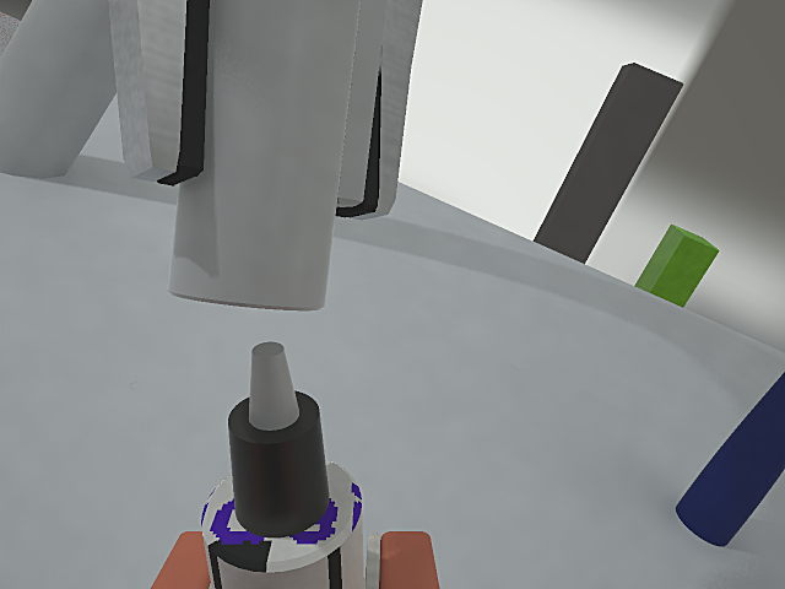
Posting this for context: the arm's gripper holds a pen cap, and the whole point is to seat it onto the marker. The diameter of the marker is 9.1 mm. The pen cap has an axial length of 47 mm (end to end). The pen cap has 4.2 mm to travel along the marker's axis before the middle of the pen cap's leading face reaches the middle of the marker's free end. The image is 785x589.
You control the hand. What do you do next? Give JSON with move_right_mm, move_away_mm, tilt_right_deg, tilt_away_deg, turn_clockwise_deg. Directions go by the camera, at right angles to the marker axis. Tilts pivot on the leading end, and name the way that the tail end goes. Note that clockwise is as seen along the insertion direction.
{"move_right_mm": 1.2, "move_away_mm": -1.3, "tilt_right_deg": -12, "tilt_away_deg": -20, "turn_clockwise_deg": 0}
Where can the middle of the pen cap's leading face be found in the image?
[248, 300]
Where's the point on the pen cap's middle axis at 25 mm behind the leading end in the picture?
[281, 6]
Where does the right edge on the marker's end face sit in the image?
[283, 347]
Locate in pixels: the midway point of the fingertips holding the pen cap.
[276, 198]
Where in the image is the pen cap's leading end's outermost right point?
[323, 308]
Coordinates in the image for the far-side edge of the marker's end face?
[266, 342]
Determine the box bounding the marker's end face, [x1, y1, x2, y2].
[251, 341, 283, 357]
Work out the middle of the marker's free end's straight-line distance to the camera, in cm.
5.3 cm
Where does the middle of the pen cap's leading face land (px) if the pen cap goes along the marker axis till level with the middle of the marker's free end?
[252, 343]
